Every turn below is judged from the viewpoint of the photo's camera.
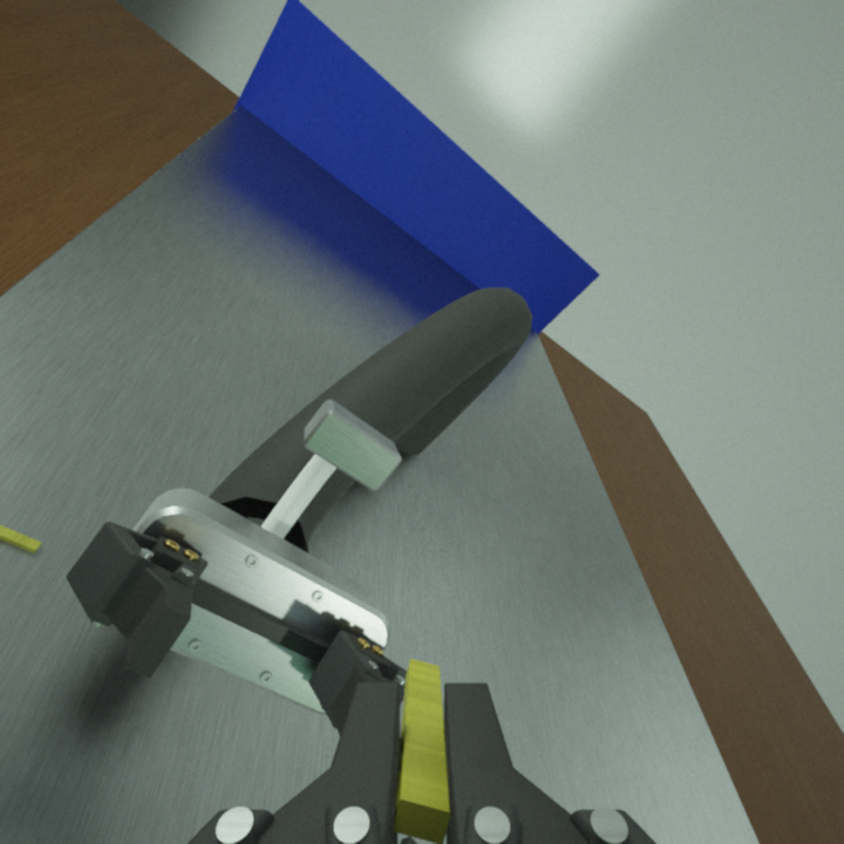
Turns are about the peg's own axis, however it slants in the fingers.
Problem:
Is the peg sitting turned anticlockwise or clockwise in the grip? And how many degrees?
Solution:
14° clockwise
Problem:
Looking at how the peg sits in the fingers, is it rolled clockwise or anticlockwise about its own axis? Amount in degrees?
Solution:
14° clockwise
